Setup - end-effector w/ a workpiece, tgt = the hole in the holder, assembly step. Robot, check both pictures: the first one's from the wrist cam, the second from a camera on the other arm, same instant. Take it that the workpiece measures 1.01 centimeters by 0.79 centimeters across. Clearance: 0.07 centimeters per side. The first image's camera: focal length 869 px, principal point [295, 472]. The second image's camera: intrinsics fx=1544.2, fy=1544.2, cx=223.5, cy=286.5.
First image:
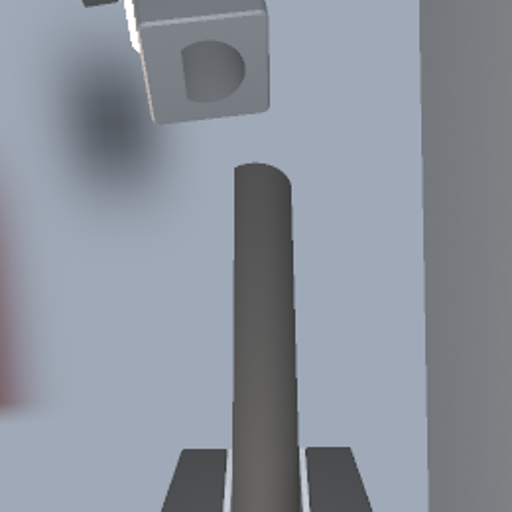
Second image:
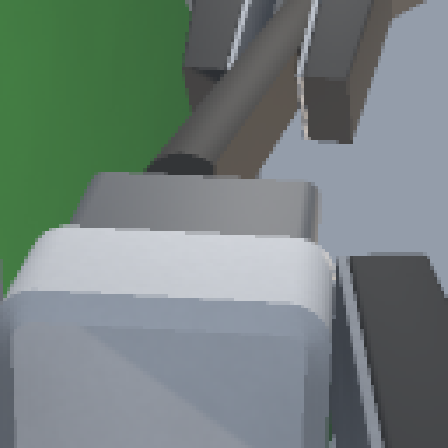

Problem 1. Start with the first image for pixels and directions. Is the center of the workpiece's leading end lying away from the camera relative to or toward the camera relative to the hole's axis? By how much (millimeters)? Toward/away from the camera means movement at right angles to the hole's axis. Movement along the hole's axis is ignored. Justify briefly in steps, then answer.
The first image: tip at [256, 189], hole at [207, 72]
The second image: tip at [185, 201], hole at [203, 281]
Let g be the gap along the axis, d the offset away from the first image's camera, and s the offset to the right in the first image
s ≈ 3.8 mm
In the first image it looks 15.8 mm out along the axis: 0.68 g + 0.74 d - 0.01 s = 15.8
In the second image it looks 7.1 mm out along the axis: 0.39 g - 0.91 d - 0.12 s = 7.1
Solving: g = 22.0 mm, d = 1.1 mm
Answer: 1.1 mm away
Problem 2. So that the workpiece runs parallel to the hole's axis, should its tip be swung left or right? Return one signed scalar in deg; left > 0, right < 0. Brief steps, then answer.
Tip at [256, 189]
30 mm back along its center line: [257, 370]
If it were straight, that would be at [291, 371]
The difference has a component of 33.6 px left
At about 7.8 px/mm, that's 33.6 / 7.8 = 4.3 mm
Its tail end leans asin(4.3 / 30) = 8° that way, so its tip points right
Answer: 8
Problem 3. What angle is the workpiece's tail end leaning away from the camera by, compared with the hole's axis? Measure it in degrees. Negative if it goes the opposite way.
-3
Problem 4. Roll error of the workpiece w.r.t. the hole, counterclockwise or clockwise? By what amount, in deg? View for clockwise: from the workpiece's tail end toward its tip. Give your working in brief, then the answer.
Across its tip, its midline runs from [228, 189] to [283, 188]
Matched to the hole, that would run from [228, 189] to [283, 188]
So it's rolled about 0°
Answer: 0°
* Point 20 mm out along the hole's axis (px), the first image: [226, 176]
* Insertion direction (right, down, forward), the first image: [-0.17, -0.91, 0.38]
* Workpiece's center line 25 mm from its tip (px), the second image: [242, 123]
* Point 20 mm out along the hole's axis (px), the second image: [223, 202]
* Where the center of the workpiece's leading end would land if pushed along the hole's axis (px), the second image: [157, 288]
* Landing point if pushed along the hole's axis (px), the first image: [233, 74]
